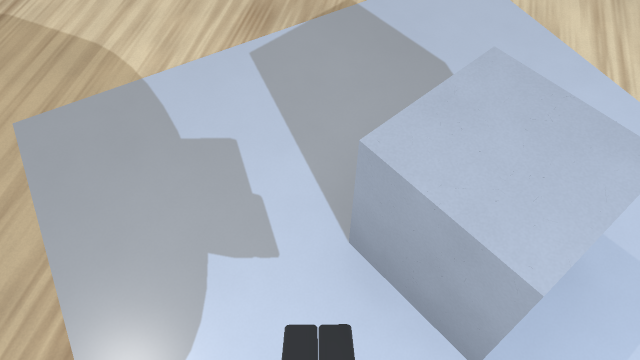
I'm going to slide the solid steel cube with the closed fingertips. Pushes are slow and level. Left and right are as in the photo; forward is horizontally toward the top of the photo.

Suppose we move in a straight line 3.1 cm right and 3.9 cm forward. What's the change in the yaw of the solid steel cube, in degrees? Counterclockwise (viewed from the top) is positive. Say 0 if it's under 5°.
-9

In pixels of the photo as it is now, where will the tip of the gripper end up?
(418, 216)

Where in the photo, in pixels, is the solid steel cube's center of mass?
(484, 207)

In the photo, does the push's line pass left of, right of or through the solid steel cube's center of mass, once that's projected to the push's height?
Left of it

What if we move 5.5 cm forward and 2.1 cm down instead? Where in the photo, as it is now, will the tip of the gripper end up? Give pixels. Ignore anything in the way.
(318, 209)

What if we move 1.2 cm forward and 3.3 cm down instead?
(318, 338)
